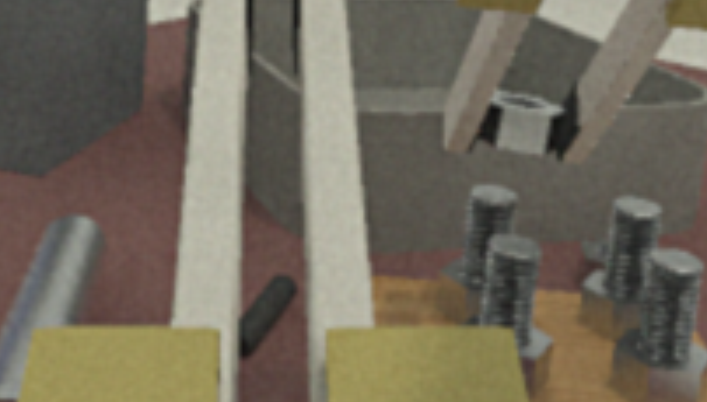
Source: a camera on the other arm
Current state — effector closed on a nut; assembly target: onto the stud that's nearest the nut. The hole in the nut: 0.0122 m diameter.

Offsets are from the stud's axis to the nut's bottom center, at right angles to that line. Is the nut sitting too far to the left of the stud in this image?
No
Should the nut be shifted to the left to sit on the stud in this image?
Yes
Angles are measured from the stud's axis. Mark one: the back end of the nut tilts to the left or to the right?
right
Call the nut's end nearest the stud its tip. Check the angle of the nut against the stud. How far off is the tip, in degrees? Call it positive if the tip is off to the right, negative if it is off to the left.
-4°
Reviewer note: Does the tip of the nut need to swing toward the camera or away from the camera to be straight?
The tip needs to swing 5° away from the camera.
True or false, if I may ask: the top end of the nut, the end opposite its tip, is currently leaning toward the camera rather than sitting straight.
False
